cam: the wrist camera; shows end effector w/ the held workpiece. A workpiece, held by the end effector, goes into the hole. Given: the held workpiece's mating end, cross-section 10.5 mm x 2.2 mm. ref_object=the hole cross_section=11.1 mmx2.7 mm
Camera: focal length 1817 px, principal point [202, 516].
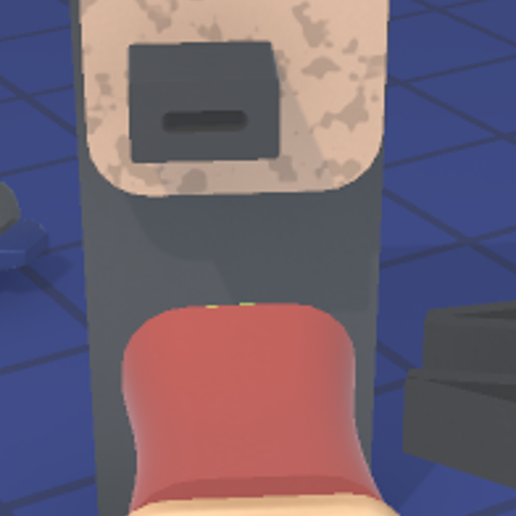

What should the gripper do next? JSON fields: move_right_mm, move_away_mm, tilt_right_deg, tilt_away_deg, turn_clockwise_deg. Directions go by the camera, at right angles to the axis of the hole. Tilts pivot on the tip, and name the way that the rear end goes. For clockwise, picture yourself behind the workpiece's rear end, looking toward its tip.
{"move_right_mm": -0.7, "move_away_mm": 4.6, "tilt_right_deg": 0, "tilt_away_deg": 0, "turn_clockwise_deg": 0}

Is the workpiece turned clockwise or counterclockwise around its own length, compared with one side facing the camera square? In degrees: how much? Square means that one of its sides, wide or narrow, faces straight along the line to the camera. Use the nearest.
Clockwise, 5.0°

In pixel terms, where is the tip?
[231, 310]

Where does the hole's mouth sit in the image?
[204, 121]

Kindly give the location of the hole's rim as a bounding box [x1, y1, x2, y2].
[160, 109, 248, 133]

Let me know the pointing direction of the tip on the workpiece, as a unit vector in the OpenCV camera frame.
[-0.04, -0.55, 0.83]

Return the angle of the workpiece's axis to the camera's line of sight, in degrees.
27.1°

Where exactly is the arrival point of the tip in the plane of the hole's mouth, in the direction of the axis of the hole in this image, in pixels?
[206, 85]
